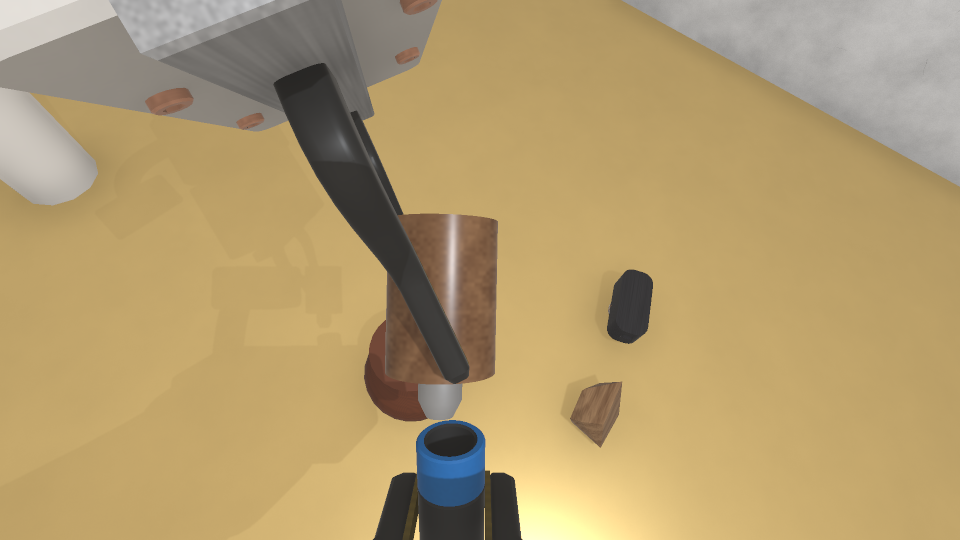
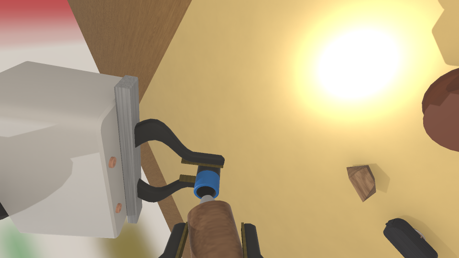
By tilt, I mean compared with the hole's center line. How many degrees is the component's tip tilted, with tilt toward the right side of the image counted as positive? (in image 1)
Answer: -2°

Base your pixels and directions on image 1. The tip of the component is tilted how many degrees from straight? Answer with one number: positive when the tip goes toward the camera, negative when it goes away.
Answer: +15°

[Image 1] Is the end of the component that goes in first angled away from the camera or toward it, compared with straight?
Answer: toward

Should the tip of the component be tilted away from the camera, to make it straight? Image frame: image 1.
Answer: Yes

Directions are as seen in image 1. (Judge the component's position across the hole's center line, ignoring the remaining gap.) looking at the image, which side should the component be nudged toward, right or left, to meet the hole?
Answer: right
